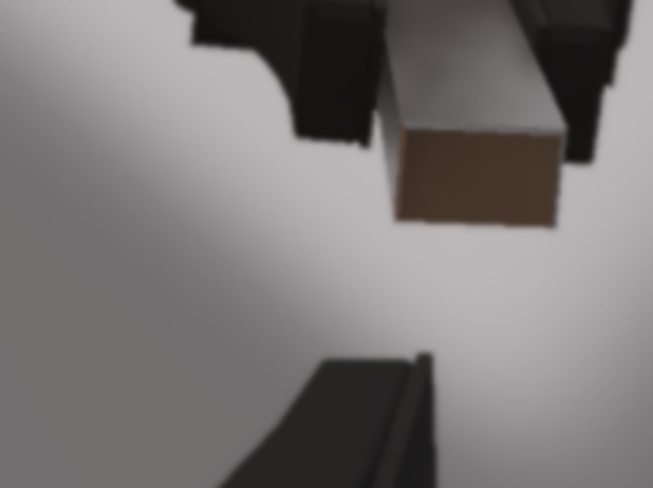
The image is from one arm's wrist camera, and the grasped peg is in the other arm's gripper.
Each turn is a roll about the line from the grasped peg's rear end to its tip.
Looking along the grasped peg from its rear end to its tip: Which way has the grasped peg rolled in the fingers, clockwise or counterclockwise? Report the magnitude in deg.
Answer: clockwise, 2°
